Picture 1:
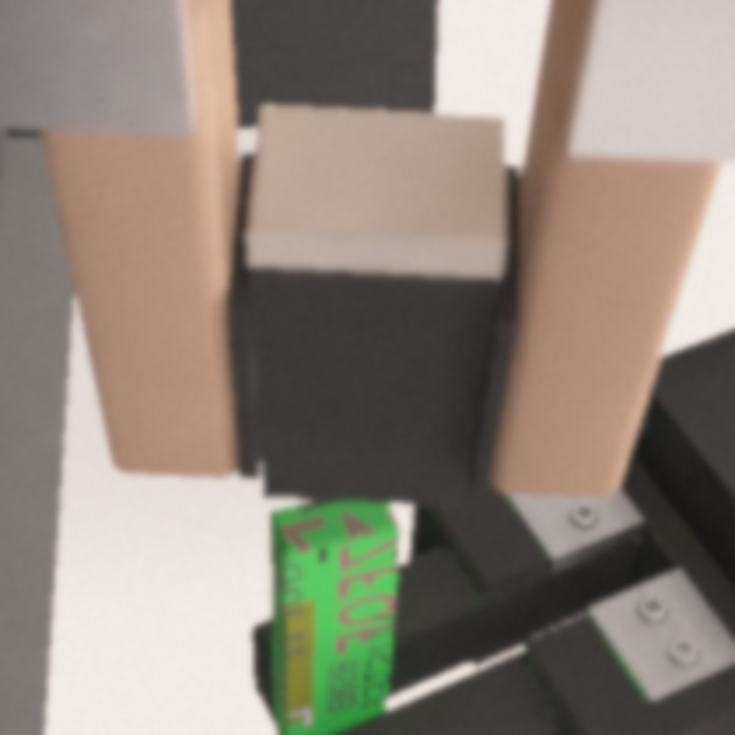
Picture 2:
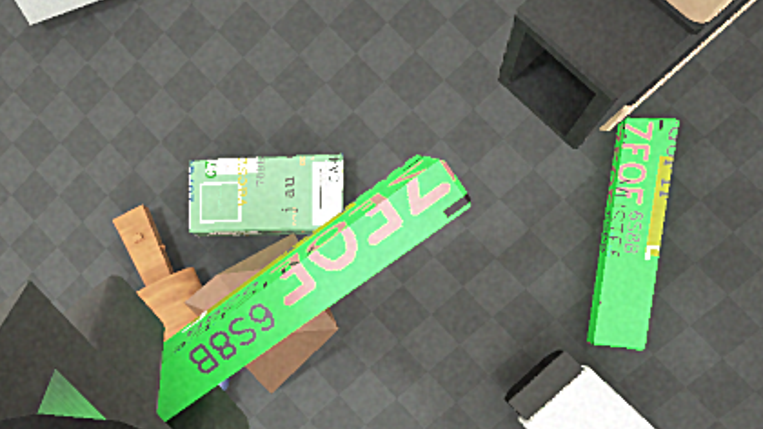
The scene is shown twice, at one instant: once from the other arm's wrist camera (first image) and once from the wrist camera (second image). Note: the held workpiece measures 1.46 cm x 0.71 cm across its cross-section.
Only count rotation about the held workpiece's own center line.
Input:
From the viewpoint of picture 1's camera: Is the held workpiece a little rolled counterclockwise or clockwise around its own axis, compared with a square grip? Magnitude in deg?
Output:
clockwise, 9.3°
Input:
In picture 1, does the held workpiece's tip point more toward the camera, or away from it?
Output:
toward
